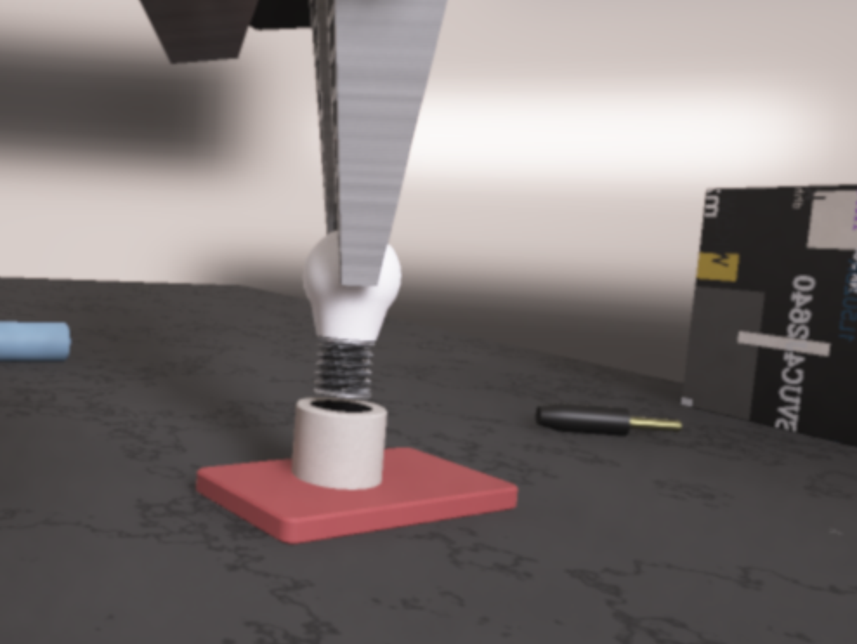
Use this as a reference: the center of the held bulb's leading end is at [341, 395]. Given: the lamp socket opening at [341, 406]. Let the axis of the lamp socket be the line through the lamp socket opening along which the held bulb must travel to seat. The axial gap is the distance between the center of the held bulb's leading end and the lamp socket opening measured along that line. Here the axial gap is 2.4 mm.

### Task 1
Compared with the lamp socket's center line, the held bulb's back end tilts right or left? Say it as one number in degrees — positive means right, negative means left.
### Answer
0.4

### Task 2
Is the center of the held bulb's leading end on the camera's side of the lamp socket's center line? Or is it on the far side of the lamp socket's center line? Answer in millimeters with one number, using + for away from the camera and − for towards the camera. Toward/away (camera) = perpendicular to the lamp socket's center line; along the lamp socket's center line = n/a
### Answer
1.3

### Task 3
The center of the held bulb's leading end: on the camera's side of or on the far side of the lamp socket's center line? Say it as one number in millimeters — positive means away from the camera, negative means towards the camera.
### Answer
1.3
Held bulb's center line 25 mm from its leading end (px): [349, 292]
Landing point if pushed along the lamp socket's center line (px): [340, 404]
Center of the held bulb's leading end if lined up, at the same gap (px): [341, 396]
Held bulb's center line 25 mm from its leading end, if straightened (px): [349, 292]
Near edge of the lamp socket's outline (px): [340, 412]
